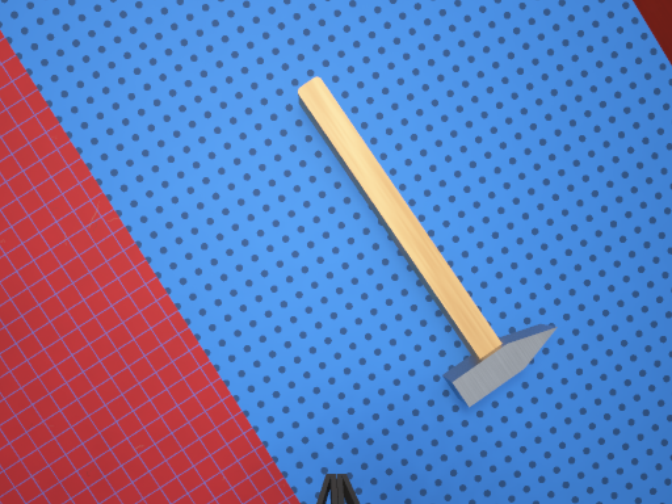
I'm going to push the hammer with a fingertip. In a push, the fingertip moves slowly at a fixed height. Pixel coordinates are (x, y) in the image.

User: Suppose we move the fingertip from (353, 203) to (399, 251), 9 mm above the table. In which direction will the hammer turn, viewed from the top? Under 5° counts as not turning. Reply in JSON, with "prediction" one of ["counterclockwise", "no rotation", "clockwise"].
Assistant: {"prediction": "no rotation"}
